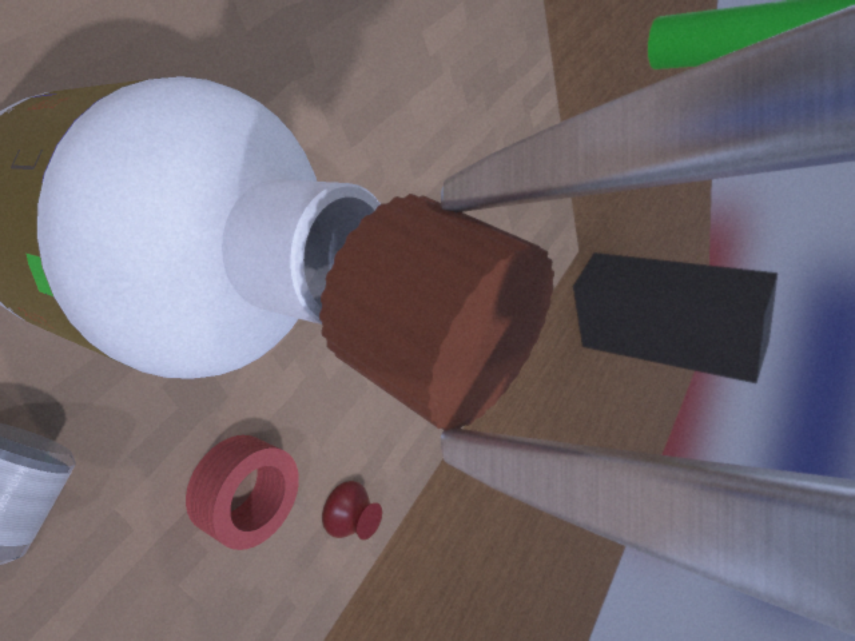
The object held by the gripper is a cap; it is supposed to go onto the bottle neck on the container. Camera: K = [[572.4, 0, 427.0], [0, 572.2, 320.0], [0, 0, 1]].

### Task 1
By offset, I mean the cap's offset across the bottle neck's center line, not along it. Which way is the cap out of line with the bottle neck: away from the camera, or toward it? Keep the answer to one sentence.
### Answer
It is out of line away from the camera.
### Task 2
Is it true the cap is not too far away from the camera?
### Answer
No
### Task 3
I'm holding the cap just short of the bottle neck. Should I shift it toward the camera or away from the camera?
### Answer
I should shift it toward the camera.
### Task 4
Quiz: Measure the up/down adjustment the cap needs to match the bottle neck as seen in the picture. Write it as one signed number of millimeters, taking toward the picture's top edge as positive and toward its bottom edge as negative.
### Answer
+3.2 mm
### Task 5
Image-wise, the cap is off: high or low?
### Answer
Low
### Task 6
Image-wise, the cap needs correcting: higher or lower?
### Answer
Higher
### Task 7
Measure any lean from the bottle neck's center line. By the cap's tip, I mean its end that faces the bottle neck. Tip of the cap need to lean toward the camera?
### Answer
No
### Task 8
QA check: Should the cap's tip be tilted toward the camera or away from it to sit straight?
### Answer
The tip should be tilted 2° away from the camera.
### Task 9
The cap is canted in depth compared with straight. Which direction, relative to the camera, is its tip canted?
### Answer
Toward the camera
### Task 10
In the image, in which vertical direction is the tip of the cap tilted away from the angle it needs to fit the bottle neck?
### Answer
Up
